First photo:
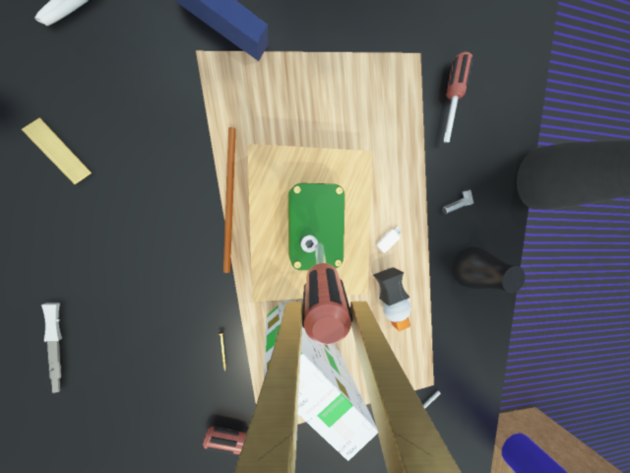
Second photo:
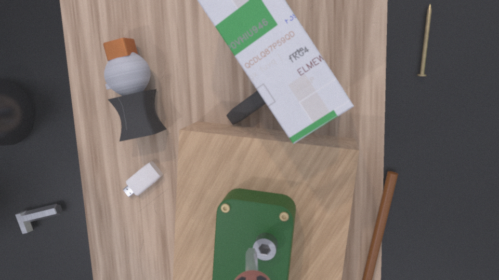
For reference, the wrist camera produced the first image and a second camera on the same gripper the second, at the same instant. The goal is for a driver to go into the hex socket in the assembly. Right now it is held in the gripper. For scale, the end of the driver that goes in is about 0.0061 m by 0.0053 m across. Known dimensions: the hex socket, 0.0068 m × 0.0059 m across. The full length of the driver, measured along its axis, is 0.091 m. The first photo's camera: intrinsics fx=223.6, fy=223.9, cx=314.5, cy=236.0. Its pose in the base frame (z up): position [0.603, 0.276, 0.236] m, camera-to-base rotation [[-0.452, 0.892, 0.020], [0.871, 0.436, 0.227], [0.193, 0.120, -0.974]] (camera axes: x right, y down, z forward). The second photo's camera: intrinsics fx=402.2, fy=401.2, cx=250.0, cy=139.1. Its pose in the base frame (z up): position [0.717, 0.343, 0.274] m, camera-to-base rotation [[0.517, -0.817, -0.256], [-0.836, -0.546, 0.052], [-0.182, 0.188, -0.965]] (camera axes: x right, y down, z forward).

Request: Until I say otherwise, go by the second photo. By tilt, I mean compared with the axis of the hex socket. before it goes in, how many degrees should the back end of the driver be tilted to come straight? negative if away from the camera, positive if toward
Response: -12°
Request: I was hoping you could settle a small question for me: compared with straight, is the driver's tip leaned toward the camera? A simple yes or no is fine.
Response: No
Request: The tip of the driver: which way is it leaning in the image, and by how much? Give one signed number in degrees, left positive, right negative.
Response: 7°
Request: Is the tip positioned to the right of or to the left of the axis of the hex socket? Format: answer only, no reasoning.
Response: Left
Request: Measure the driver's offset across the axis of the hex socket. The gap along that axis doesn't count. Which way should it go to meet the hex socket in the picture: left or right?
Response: Right
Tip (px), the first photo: [319, 246]
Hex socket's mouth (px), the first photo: [309, 243]
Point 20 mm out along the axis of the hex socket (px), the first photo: [314, 248]
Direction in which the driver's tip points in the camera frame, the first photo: [-0.02, -0.29, 0.96]
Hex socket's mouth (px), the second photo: [264, 249]
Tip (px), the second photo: [251, 252]
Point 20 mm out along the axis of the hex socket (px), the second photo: [258, 267]
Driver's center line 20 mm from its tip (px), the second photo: [251, 265]
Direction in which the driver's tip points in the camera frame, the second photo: [-0.01, -0.03, 1.00]
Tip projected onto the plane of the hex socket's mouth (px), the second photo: [253, 246]
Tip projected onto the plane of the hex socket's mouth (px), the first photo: [317, 244]
